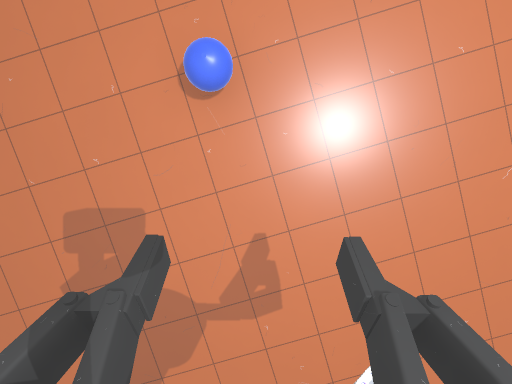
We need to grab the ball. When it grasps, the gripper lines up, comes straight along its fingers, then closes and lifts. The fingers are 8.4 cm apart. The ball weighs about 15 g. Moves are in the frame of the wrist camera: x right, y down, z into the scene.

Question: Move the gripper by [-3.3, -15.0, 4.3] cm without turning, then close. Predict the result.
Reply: The fingers miss it, and close on air.
